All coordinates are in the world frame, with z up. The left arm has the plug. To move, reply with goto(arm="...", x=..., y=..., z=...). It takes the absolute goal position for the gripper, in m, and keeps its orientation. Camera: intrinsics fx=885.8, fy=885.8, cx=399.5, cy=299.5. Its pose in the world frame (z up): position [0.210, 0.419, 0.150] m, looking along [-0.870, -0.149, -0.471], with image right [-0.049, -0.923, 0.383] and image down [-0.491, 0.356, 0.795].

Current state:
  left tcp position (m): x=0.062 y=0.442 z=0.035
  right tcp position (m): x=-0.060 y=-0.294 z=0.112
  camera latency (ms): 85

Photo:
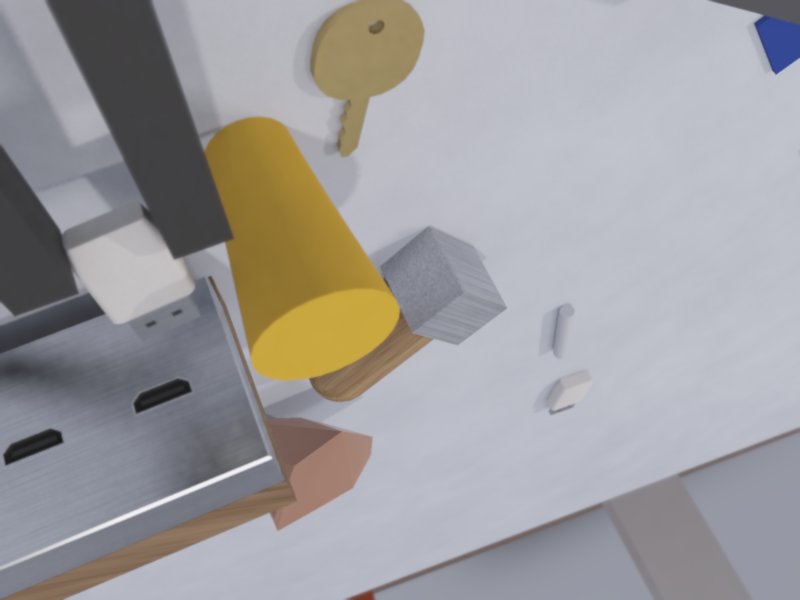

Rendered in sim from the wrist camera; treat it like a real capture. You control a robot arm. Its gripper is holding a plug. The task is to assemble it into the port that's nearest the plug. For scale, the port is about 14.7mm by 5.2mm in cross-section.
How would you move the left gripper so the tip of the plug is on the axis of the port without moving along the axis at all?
goto(arm="left", x=0.062, y=0.453, z=0.036)
